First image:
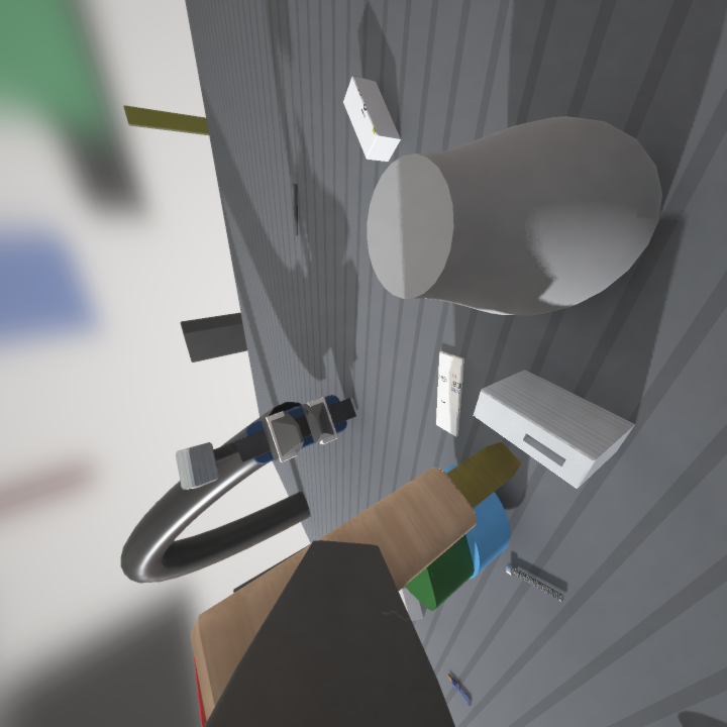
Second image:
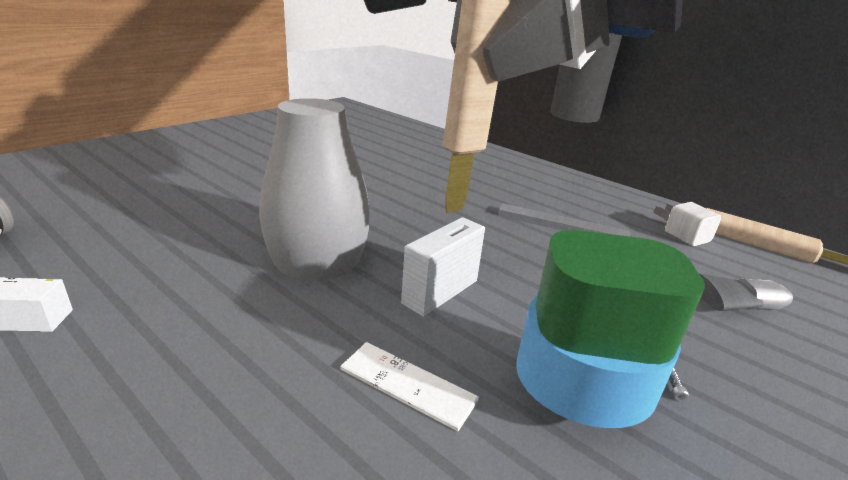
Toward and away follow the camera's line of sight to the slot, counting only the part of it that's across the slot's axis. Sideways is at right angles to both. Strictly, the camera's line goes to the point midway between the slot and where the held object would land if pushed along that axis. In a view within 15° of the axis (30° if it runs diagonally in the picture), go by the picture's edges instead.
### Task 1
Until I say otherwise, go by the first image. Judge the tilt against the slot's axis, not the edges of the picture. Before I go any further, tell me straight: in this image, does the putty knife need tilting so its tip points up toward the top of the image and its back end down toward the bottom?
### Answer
No

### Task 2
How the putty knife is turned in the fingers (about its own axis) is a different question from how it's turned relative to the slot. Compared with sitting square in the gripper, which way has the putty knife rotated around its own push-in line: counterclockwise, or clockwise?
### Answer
It has rotated clockwise, by 11 degrees.

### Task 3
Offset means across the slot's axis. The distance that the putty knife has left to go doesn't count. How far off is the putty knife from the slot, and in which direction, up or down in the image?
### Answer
5.4 mm up

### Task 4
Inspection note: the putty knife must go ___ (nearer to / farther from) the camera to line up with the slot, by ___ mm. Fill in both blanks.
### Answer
Nearer to, 1.7 mm

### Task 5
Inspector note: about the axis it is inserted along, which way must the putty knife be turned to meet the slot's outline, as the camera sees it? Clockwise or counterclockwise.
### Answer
counterclockwise

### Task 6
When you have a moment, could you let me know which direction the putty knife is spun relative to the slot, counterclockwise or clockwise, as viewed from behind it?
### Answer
Clockwise
